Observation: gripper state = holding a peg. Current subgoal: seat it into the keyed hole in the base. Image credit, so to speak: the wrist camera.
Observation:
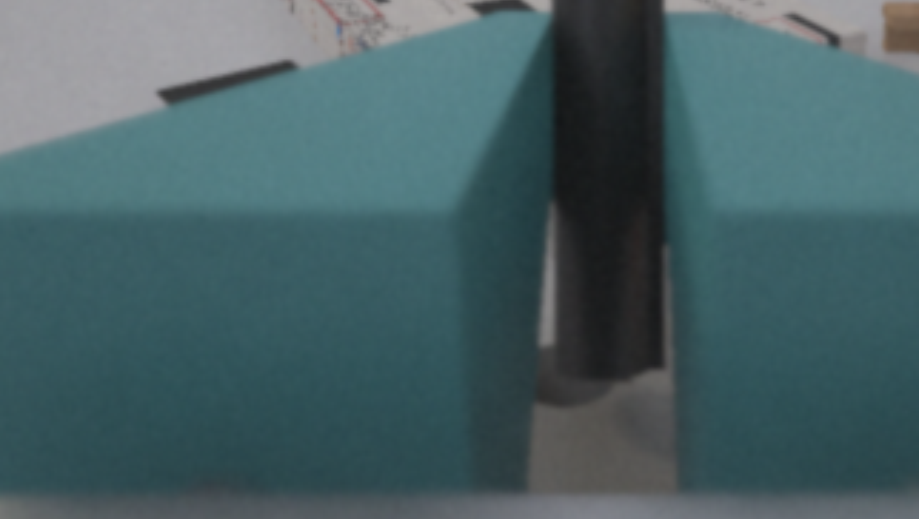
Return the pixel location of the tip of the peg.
(602, 367)
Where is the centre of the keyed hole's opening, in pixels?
(566, 373)
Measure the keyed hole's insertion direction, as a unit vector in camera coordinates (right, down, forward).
[0.00, 0.93, 0.36]
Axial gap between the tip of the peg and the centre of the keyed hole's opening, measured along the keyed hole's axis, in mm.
4.8 mm
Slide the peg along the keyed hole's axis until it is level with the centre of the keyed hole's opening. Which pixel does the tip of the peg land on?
(602, 403)
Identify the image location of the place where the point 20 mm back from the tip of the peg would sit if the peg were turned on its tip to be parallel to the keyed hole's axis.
(600, 205)
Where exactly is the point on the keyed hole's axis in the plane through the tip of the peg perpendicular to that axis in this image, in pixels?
(565, 338)
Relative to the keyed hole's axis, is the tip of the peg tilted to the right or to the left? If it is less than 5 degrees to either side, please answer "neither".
neither
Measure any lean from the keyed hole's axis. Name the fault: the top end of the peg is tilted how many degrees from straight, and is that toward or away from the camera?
21 degrees away from the camera
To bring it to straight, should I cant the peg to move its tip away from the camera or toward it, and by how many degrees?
Tip away from the camera, 21°
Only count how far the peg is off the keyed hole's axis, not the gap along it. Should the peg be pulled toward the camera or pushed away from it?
pushed
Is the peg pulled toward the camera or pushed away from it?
pulled
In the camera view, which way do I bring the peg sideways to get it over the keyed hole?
To the left
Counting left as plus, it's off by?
-4.1 mm
